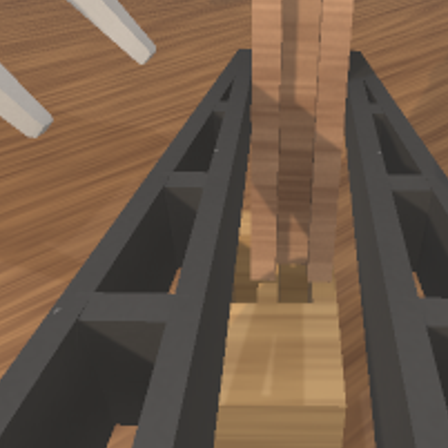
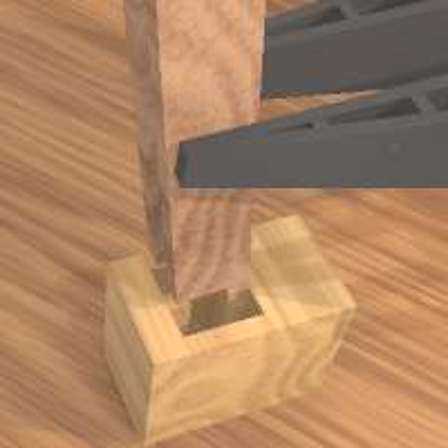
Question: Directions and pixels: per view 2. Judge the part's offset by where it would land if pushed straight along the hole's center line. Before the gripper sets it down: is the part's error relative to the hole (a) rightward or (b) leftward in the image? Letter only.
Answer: b

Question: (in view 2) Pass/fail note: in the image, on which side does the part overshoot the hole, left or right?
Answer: Left

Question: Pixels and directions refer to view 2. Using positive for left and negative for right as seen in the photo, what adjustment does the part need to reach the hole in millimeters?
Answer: -3.2 mm

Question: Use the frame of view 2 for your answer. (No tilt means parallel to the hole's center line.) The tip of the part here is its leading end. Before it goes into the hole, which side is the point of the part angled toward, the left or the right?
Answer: It's angled toward the right.

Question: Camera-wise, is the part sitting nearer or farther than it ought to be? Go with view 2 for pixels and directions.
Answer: farther

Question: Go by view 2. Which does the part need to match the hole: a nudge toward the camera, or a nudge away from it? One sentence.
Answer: It needs a nudge toward the camera.

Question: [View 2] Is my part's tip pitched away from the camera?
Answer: Yes.

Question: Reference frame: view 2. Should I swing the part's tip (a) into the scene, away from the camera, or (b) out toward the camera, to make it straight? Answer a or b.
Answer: b

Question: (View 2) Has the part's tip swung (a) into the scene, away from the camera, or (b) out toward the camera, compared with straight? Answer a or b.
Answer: a
